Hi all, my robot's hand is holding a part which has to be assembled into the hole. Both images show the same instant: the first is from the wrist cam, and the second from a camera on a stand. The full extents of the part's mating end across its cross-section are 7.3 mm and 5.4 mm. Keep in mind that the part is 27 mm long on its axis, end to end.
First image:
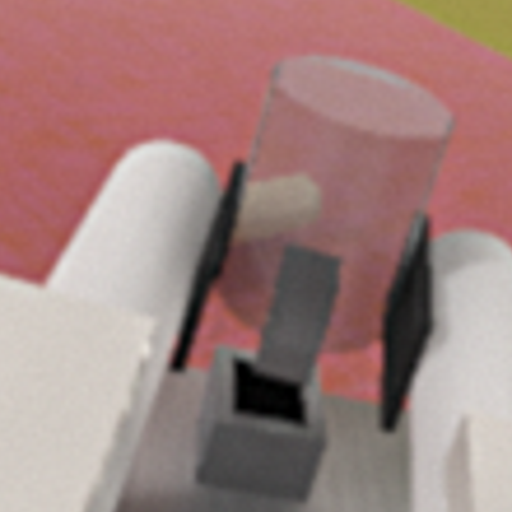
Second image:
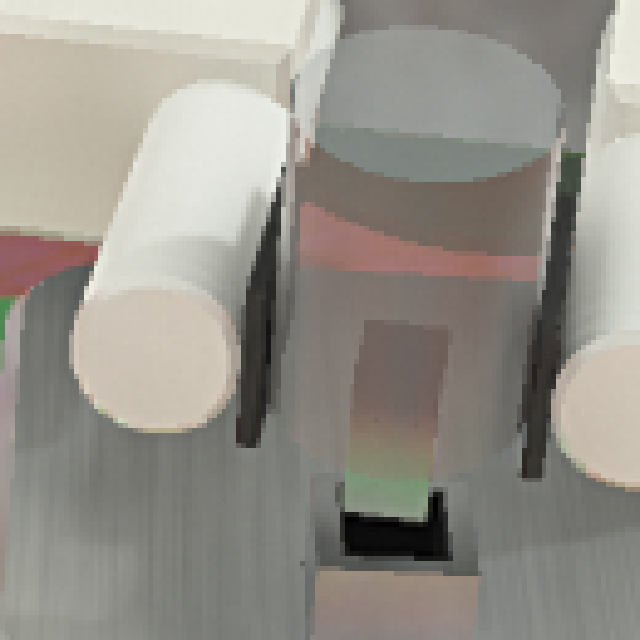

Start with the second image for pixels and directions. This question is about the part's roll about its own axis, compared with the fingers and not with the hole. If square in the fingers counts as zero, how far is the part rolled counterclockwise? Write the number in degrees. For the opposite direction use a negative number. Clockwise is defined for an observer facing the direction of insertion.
0

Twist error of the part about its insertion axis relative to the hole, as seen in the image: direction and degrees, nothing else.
clockwise 8°

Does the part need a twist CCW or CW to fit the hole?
It needs an 8° twist CCW.

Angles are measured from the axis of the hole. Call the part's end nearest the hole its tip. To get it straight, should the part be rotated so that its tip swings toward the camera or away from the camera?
Toward the camera

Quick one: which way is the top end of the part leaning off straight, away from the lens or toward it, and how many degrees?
Toward the lens, 2°

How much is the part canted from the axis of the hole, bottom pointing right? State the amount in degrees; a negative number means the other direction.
0
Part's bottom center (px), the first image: [284, 358]
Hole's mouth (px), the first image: [269, 390]
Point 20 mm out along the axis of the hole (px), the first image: [327, 204]
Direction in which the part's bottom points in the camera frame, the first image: [-0.27, 0.92, 0.28]
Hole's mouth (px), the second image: [394, 523]
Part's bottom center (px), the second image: [389, 487]
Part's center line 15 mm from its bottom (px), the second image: [410, 280]
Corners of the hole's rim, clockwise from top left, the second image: [342, 488], [439, 493], [446, 558], [347, 554]
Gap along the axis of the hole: 3 mm
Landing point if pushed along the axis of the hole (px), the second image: [384, 529]
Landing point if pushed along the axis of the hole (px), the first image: [275, 386]

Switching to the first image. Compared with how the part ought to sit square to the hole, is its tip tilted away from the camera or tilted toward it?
Toward it
